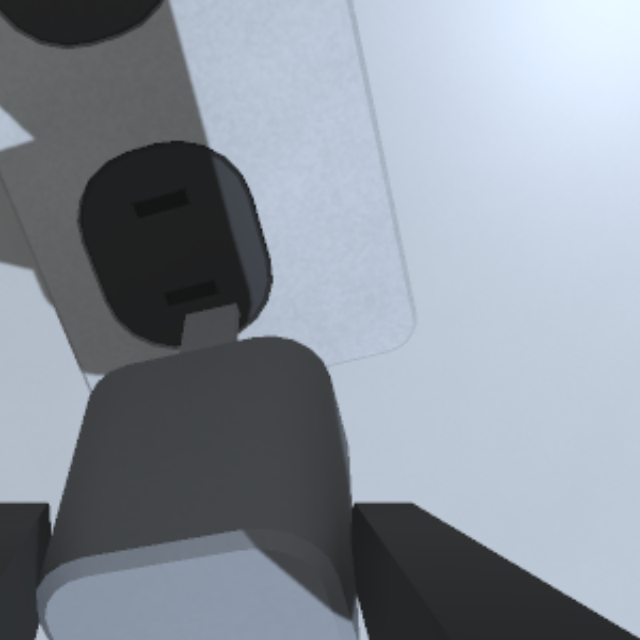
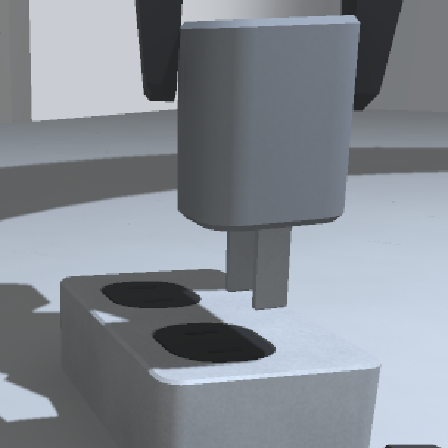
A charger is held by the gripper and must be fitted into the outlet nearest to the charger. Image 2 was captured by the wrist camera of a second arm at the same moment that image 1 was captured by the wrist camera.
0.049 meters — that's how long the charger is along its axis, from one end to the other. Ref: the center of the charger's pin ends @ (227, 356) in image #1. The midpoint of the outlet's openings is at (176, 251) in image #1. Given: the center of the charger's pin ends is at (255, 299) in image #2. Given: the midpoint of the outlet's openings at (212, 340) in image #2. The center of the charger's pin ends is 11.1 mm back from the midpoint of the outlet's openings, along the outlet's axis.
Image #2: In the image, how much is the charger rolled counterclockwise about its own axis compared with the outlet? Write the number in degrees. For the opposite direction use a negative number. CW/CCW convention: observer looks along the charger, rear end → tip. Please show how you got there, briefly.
Across its tip, its midline runs from (239, 300) to (270, 297)
Matched to the outlet, that would run from (239, 301) to (270, 297)
So it's rolled about 0°
Answer: 0
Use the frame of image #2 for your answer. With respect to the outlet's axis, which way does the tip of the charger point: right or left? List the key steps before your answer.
Tip at (255, 299)
30 mm back along its center line: (262, 134)
If it were straight, that would be at (268, 134)
The difference has a component of 6.0 px left
At about 5.74 px/mm, that's 6.0 / 5.74 = 1.0 mm
Its rear end leans asin(1.0 / 30) = 2° that way, so its tip points right
Answer: right
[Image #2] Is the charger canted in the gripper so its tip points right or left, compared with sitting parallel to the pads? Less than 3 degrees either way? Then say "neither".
right
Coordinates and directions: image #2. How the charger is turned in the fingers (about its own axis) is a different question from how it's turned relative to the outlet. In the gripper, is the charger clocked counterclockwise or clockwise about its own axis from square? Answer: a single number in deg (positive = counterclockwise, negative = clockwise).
17
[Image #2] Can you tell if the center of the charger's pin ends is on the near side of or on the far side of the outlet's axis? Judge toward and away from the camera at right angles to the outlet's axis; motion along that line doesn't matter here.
near side
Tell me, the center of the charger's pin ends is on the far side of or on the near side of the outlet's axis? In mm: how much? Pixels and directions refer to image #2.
near side, 7.9 mm
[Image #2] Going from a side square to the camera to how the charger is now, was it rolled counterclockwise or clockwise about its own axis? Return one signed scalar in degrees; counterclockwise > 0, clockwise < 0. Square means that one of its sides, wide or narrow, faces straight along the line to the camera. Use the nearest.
25
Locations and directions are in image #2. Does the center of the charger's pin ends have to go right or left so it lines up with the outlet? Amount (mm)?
left, 7.8 mm
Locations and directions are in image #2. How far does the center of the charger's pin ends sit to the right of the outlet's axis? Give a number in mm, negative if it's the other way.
7.8
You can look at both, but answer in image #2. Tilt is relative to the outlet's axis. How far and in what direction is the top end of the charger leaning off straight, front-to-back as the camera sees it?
2° toward the camera
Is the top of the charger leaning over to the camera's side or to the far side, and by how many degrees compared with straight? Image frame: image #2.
To the camera's side, 2 degrees.
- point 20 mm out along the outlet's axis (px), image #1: (167, 327)
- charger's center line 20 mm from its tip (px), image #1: (217, 453)
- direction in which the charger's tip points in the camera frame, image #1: [0.08, -0.63, 0.78]
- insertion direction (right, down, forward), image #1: [0.04, -0.60, 0.80]
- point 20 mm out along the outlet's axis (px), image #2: (218, 243)
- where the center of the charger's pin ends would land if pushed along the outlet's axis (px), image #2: (250, 354)
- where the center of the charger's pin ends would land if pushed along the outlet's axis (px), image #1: (228, 314)
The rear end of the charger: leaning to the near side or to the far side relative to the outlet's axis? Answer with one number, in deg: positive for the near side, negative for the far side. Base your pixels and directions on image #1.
-2
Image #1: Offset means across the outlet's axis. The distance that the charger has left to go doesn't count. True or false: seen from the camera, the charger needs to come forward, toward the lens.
True
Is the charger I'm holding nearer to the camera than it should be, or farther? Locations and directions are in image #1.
It's farther than it should be.
